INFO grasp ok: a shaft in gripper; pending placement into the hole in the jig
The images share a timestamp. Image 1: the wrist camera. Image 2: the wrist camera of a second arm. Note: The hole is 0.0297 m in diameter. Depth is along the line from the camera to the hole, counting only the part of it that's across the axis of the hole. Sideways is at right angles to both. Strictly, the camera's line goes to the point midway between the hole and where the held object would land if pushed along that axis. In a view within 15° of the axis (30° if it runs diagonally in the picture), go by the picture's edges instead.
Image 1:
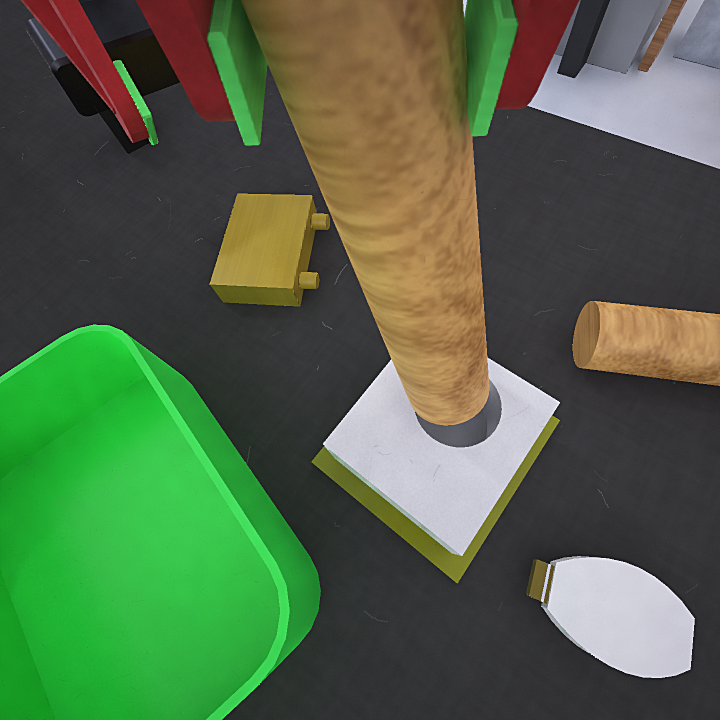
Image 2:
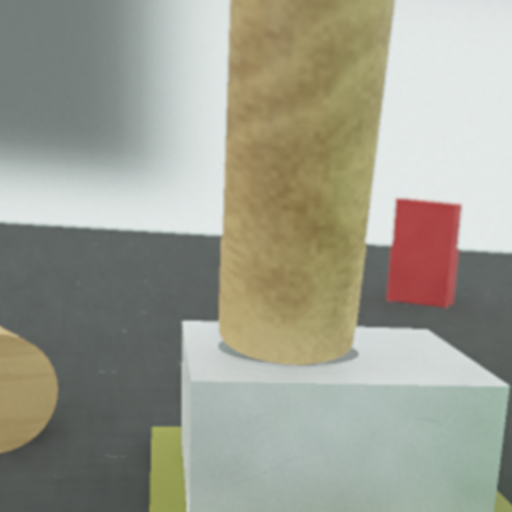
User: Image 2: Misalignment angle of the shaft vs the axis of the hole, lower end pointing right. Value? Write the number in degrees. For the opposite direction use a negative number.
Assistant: -2

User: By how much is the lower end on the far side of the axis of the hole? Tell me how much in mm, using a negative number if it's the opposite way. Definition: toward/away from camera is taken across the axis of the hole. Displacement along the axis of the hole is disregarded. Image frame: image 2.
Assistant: -5.7

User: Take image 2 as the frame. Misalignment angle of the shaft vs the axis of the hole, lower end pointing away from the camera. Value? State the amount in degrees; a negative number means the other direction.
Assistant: 15

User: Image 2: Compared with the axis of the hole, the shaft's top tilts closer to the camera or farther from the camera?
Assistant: closer
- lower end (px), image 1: (447, 387)
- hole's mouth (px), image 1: (457, 404)
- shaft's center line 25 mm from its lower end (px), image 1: (437, 346)
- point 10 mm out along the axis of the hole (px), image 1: (461, 395)
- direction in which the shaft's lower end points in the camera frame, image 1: [0.28, 0.53, 0.80]
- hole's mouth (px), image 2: (289, 348)
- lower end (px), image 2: (287, 332)
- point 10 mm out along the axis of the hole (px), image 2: (291, 301)
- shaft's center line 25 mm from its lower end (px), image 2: (296, 213)
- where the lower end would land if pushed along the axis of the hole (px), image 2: (286, 354)
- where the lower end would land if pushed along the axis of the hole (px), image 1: (446, 392)
